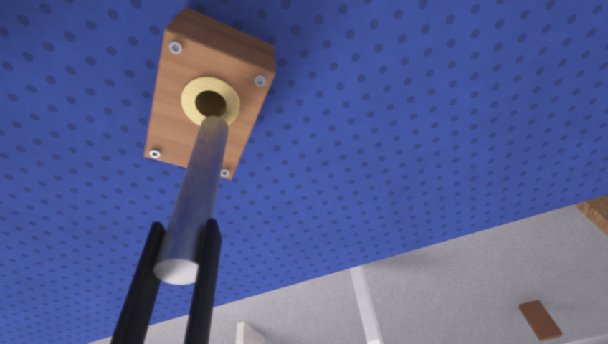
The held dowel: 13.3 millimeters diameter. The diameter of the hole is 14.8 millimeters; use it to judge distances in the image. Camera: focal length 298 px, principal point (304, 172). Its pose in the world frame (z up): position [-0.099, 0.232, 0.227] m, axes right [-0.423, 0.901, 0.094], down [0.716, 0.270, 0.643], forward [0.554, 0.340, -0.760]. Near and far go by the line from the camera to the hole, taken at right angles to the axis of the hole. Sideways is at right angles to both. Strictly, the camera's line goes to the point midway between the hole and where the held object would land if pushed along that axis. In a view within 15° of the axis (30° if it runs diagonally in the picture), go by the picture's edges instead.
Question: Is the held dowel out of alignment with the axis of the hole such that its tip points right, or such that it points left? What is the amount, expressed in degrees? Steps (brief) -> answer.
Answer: Tip at (214, 128)
50 mm back along its center line: (196, 201)
If it were straight, that would be at (196, 201)
The difference has a component of 0.0 px left
At about 2.93 px/mm, that's 0.0 / 2.93 = 0.0 mm
Its rear end leans asin(0.0 / 50) = 0° that way
=> 0 degrees
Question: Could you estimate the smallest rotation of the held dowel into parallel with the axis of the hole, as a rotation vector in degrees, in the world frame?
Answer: [0, 0, 0]
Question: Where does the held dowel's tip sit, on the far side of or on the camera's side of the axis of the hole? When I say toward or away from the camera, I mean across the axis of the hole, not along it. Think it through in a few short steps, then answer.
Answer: Tip at (214, 128), hole at (210, 104)
Gap along the axis ≈ 5.5 mm
Pushed straight in, it lands at (216, 122)
Its miss has a component of 15.1 px away from the camera
Scale that way ≈ 1.76 px/mm
Offset = 15.1 / 1.76 = 8.6 mm
=> far side
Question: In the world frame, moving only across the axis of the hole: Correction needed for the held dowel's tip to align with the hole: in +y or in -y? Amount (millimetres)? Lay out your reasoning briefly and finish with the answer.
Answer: Move right ≈ -4.6 mm, along [-0.03, 1.00, 0.00]
Move away from the camera ≈ -8.5 mm, along [1.00, 0.03, 0.00]
y: -4.6 × 1.0 + -8.5 × 0.03 = -4.9 mm
=> -y, 4.9 mm
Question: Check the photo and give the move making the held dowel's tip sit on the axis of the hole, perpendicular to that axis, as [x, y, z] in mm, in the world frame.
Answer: [-8.4, -4.8, 0.0]
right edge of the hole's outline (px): (226, 109)
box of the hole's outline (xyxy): [194, 90, 226, 118]
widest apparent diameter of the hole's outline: 33 px
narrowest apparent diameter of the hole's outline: 27 px
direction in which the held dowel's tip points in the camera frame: [-0.09, -0.64, 0.76]
